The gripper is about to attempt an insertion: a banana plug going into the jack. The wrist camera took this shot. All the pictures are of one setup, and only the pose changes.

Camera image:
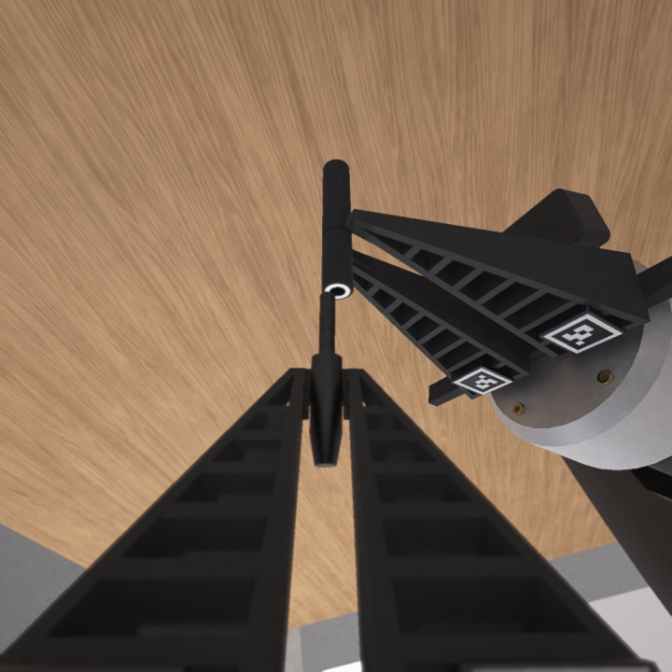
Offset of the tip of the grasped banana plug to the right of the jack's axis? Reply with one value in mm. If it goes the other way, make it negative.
-2.6
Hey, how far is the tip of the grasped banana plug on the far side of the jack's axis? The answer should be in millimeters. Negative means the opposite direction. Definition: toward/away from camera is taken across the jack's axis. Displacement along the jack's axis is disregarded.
-6.6

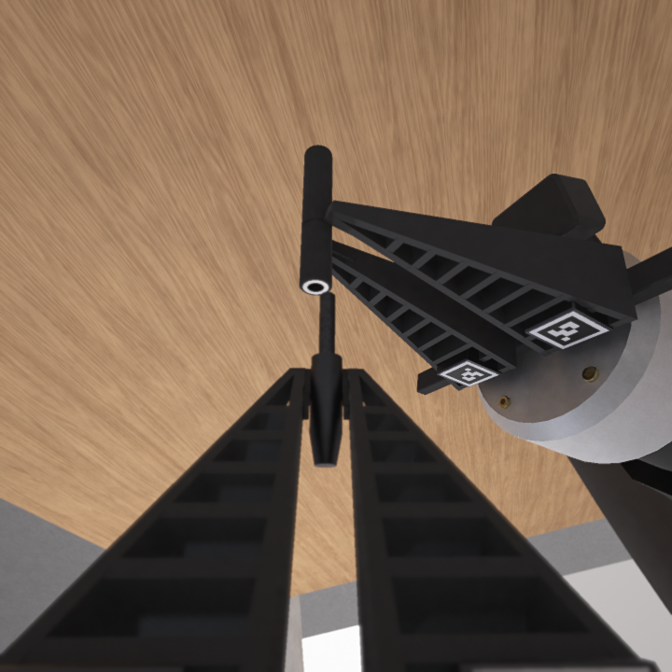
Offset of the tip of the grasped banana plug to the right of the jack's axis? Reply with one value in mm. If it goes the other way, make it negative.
3.1
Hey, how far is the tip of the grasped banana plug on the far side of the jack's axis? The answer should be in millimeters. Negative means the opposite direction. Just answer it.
-3.6

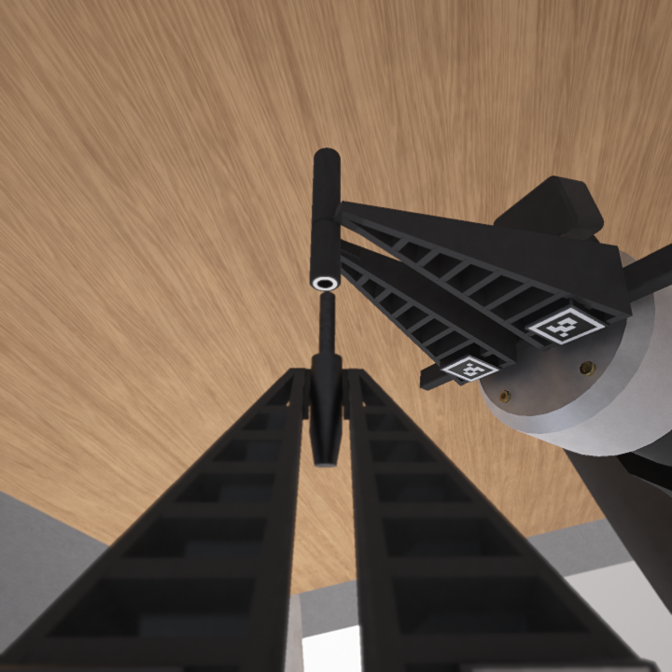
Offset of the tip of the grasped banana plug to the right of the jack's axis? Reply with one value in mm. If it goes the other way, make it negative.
0.7
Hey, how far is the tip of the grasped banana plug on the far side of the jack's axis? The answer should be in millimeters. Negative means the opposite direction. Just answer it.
-7.8

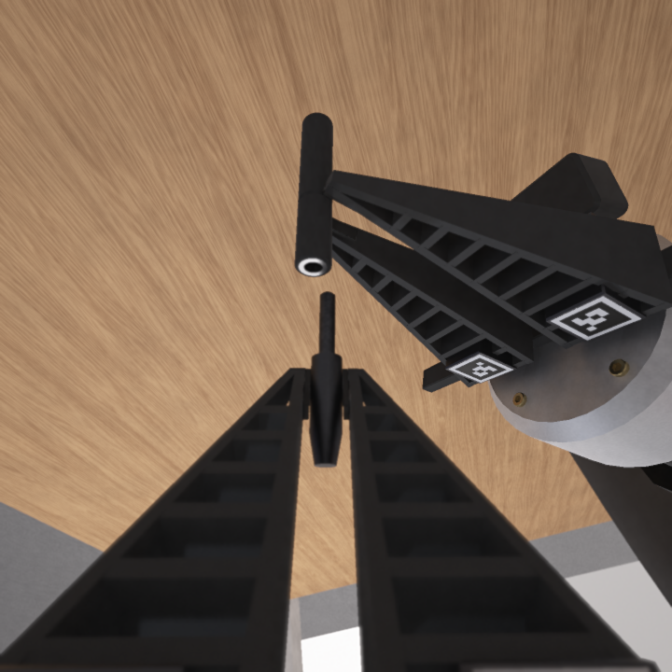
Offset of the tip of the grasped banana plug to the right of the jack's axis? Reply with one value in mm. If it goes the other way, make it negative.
3.7
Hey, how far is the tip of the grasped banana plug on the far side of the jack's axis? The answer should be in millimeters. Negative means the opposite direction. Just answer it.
9.3
